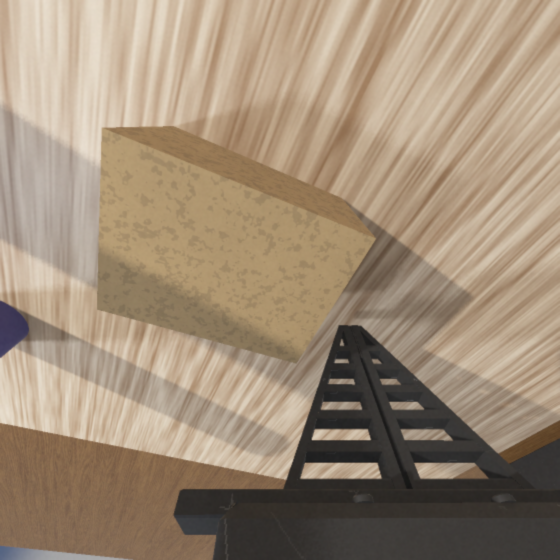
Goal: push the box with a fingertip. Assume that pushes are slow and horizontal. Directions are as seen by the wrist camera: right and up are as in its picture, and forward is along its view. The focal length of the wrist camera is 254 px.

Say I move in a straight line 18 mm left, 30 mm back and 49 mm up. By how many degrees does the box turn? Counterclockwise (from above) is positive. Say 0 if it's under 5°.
21

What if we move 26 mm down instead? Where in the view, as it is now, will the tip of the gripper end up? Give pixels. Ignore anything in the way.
[349, 378]
